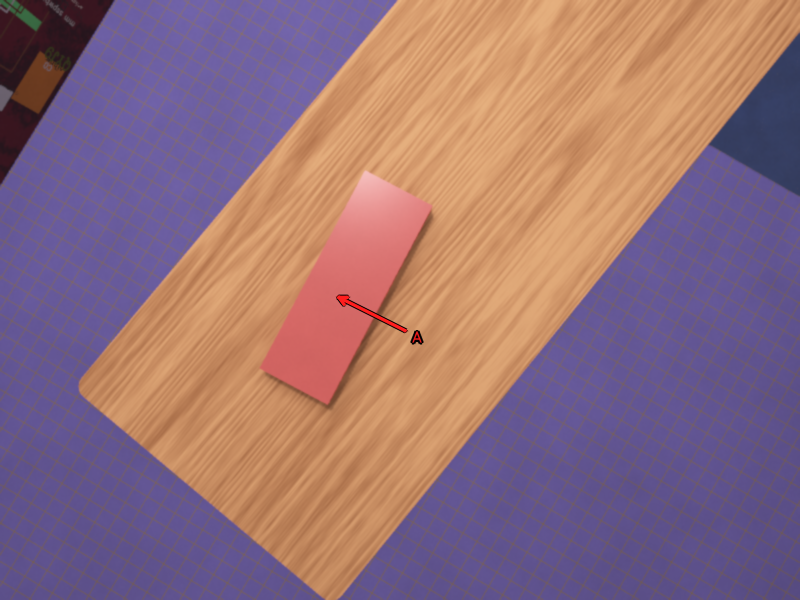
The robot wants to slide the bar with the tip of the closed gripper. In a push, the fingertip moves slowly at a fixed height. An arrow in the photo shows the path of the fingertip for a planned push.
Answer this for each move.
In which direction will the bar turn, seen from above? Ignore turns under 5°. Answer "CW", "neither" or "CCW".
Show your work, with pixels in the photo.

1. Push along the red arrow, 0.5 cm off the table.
Center of mass: (347, 287)
Path: (405, 330) to (338, 297)
Looking along the push, its line passes 0.8 cm left of the center of mass.
Pushing on the left turns it clockwise.
Answer: CW
